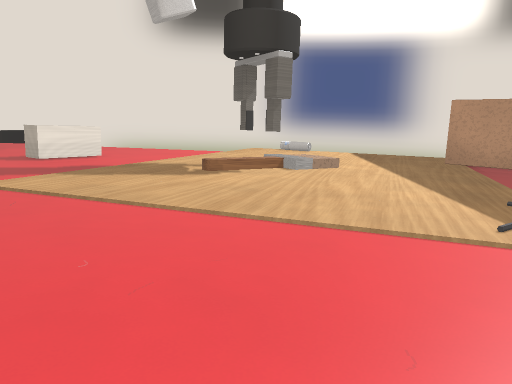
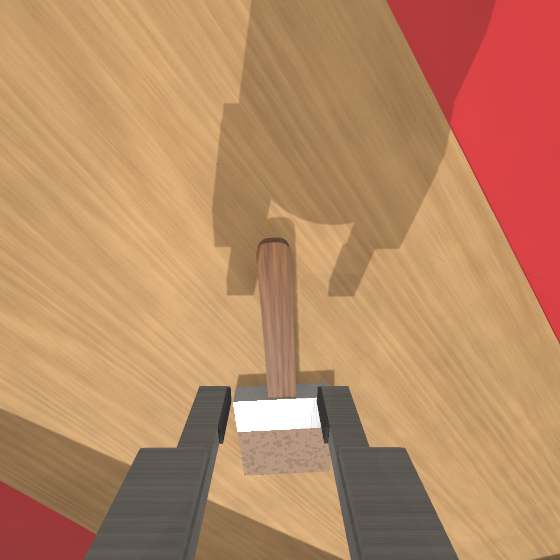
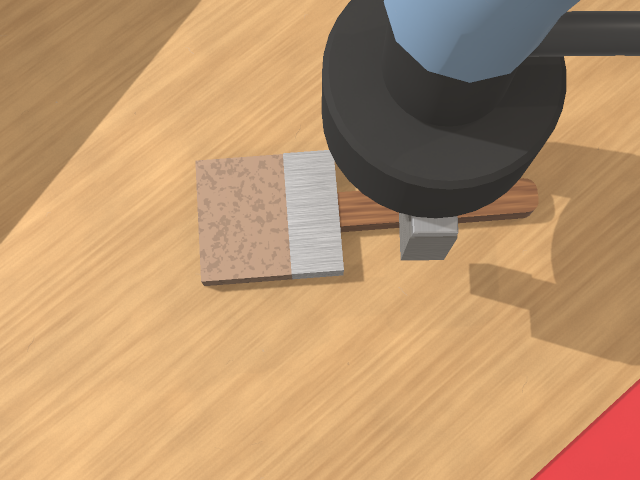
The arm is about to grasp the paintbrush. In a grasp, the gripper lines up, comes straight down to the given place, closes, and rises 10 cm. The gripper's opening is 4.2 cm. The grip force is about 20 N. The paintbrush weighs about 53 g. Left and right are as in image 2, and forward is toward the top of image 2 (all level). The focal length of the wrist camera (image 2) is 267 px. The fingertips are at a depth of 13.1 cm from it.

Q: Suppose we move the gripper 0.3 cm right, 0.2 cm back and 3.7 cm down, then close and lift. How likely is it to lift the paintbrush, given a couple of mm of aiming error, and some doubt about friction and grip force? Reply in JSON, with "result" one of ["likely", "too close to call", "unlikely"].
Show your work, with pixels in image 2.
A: Open fingertips: (245, 351) and (313, 351)
Their height above the table: 0.6 cm
Way in: clear.
The fingers overlap it by 0.6 cm from their tips.
Width at the pads: 1.8 cm
Once gripped, the pads press on it head-on.
Weight: about 53 g
Center of mass: (282, 399), 3.8 cm horizontally from the middle of where it's gripped
The pads can hold that.
Answer: {"result": "likely"}

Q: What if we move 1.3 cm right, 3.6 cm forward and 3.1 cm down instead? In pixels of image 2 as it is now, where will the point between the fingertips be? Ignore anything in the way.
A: (298, 299)

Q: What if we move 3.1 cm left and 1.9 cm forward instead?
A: (206, 362)

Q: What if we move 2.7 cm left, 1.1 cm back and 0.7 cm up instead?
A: (217, 424)

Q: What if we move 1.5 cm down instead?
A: (274, 372)

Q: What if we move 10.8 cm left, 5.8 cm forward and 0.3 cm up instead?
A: (1, 286)

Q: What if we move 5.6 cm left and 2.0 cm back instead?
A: (165, 425)
